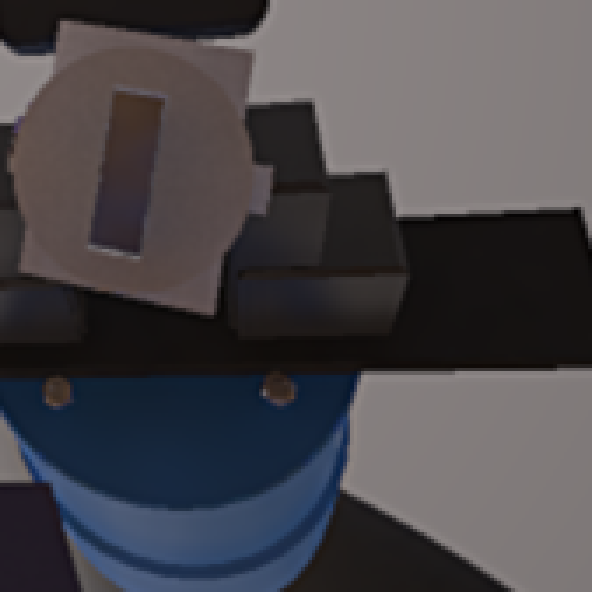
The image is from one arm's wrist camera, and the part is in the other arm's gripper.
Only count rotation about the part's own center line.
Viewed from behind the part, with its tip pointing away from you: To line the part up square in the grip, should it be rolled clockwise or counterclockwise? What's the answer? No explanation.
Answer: clockwise

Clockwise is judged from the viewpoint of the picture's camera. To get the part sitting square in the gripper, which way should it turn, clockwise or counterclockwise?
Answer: counterclockwise

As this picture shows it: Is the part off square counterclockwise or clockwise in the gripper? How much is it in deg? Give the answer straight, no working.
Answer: clockwise, 15°

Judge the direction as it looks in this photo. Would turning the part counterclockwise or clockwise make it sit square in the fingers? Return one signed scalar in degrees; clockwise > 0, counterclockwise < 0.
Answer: -15
